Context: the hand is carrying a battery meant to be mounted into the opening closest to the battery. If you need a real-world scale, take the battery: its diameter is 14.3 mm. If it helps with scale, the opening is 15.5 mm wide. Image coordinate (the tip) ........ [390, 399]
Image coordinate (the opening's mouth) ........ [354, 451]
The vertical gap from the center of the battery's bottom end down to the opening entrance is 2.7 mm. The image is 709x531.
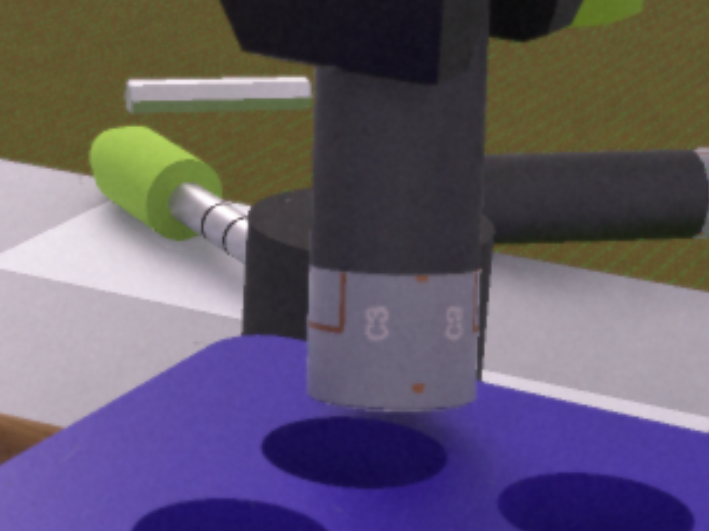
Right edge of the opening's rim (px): [447, 458]
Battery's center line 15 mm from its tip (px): [396, 222]
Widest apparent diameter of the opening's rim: 187 px
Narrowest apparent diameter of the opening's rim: 71 px
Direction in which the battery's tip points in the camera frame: [-0.02, 0.99, 0.12]
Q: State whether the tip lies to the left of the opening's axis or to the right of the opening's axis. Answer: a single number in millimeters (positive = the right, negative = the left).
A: +3
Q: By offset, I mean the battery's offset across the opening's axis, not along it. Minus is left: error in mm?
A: 3 mm
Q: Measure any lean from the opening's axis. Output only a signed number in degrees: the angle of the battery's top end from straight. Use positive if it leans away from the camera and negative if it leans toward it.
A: 12.5
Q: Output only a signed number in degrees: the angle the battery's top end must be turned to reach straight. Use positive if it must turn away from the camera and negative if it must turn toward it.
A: -12.5
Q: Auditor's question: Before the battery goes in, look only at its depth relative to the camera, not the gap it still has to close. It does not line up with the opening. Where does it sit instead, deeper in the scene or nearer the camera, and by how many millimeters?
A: Deeper in the scene, 5 mm
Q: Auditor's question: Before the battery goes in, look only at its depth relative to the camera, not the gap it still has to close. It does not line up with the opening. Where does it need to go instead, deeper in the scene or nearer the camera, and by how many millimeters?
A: Nearer the camera, 5 mm
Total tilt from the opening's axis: 12.7°
